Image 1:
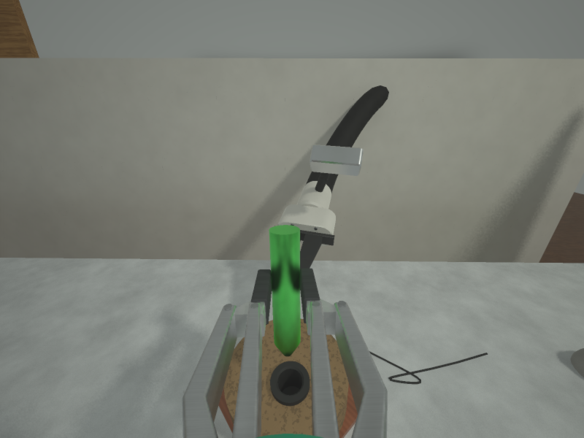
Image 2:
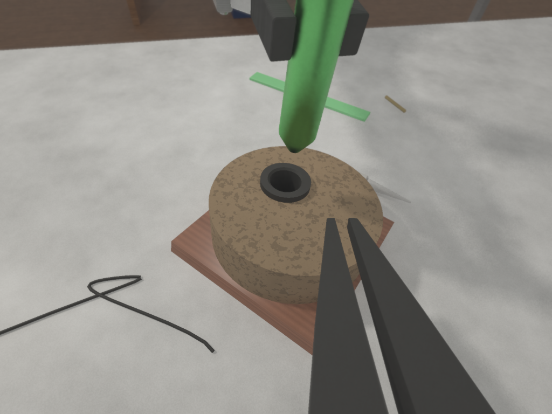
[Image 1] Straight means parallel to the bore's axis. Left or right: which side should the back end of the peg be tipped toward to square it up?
Left
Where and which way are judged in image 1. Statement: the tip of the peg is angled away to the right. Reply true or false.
false
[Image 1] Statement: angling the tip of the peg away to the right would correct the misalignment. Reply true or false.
true
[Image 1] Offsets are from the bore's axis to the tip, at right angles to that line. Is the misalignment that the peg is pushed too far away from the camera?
Yes
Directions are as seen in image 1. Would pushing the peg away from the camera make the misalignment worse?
Yes
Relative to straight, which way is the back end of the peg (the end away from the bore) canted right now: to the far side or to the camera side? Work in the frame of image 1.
Far side
